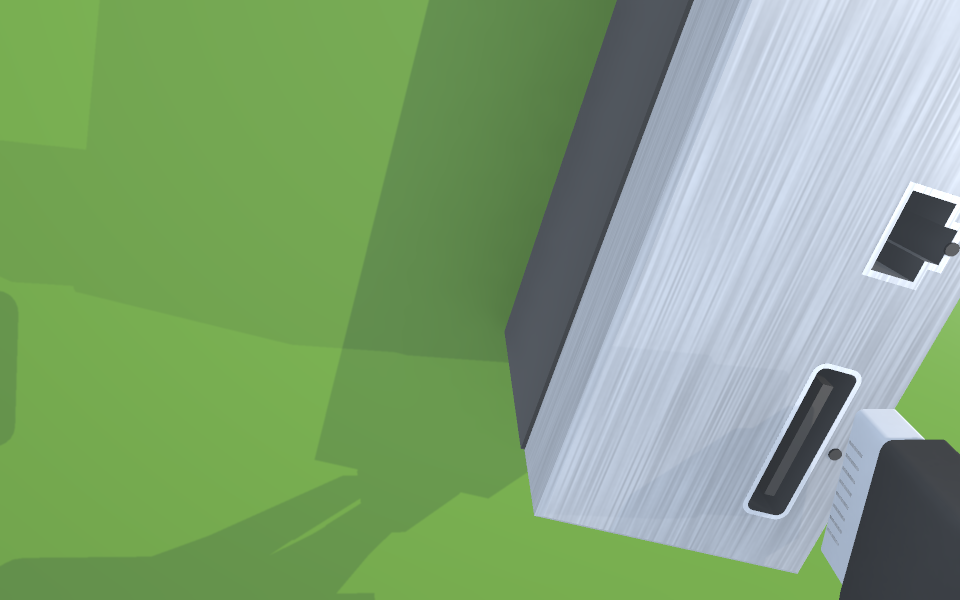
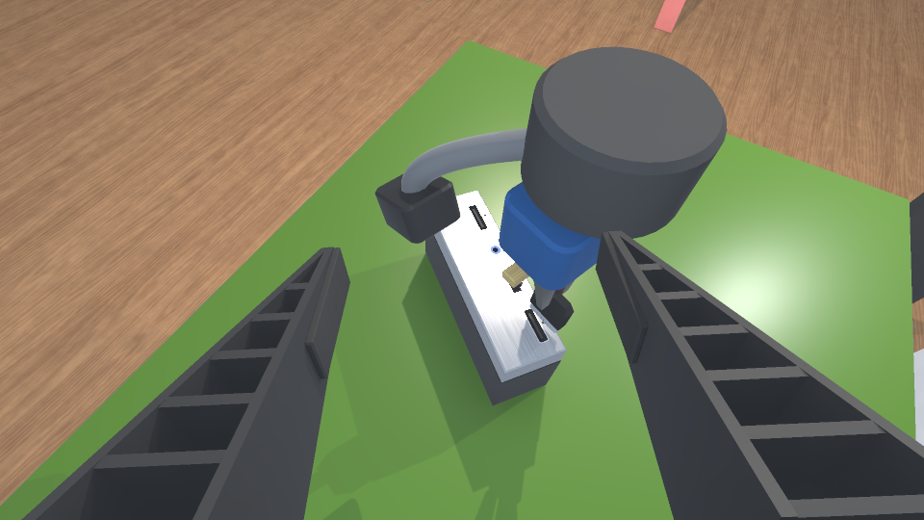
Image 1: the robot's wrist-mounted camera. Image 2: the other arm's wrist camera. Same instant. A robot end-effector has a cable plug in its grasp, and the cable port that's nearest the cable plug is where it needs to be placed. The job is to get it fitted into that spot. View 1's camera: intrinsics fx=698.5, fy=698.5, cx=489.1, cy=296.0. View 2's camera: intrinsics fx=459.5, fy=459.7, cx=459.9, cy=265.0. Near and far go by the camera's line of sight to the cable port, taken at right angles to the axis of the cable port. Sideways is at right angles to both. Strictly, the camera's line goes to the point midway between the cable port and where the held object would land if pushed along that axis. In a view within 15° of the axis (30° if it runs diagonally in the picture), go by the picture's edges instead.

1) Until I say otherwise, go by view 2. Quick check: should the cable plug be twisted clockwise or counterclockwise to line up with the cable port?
clockwise
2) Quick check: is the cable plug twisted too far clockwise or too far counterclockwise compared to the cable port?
counterclockwise
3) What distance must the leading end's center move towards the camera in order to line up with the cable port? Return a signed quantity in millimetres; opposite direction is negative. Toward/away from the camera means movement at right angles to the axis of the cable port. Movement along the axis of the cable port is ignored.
4.0
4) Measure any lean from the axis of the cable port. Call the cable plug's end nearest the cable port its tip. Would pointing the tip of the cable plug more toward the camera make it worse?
No
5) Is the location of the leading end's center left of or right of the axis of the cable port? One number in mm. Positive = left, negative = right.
-3.6
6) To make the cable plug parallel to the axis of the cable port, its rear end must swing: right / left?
Left
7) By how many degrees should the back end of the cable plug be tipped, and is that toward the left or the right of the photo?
2°, toward the left.
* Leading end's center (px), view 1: (856, 483)
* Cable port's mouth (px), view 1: (799, 445)
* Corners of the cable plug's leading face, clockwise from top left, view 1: (855, 408), (897, 407), (857, 551), (818, 551)
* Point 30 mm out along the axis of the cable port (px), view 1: (915, 591)
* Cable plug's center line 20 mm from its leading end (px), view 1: (939, 591)
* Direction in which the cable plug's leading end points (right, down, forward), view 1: [-0.02, -0.41, 0.91]
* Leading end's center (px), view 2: (544, 317)
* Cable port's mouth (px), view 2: (535, 325)
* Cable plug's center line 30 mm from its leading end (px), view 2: (554, 298)
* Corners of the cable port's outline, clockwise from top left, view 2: (523, 310), (531, 308), (548, 339), (540, 342)
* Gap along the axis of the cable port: 7.8 mm
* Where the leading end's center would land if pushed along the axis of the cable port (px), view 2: (542, 322)
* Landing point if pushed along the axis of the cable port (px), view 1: (830, 452)
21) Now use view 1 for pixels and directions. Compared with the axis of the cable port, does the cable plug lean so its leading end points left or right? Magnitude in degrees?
Right, 2 degrees
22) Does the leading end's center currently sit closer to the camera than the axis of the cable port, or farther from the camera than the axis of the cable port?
Farther
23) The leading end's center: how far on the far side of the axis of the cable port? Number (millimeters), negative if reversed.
4.6
